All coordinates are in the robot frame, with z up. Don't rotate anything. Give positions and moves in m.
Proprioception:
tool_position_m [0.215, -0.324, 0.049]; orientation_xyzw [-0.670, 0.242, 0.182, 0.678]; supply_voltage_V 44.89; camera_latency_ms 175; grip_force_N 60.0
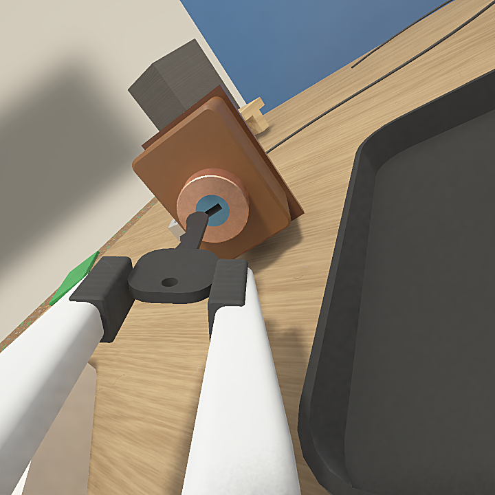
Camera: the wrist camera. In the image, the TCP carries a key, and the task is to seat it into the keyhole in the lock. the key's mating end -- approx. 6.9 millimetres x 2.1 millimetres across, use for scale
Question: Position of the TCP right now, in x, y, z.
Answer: [0.215, -0.324, 0.049]
